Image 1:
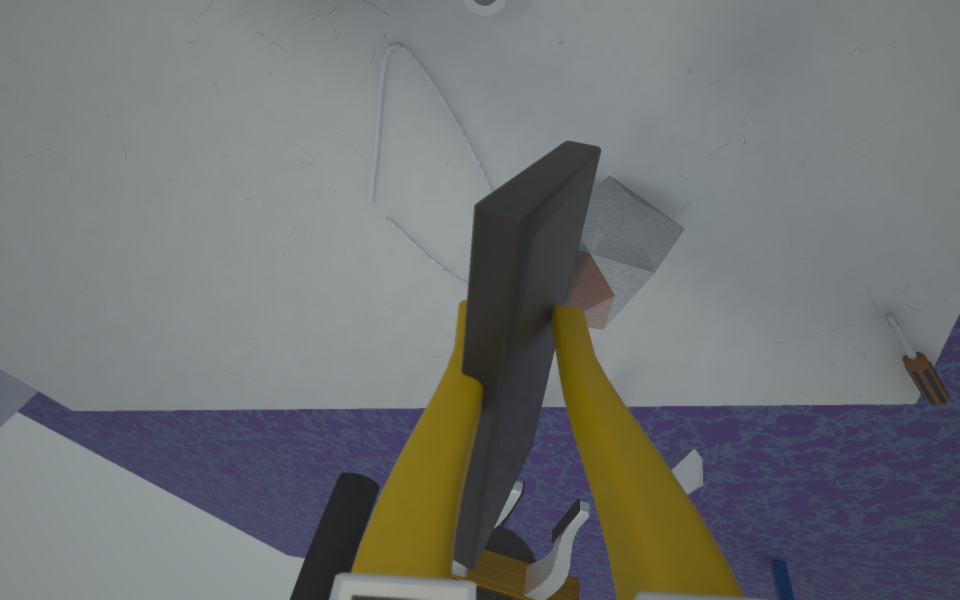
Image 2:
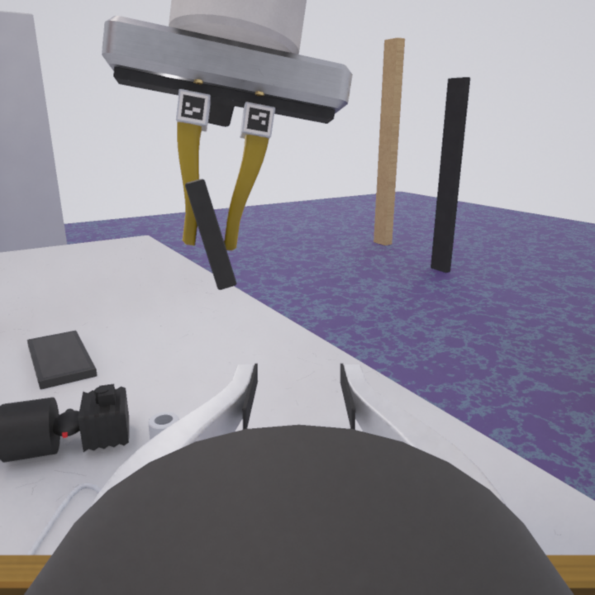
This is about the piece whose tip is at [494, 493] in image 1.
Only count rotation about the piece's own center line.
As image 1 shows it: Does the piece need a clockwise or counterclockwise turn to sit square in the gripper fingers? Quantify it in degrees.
counterclockwise, 24 degrees
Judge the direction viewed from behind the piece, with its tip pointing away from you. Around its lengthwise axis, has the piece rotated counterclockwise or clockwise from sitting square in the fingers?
clockwise
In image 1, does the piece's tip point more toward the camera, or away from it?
away
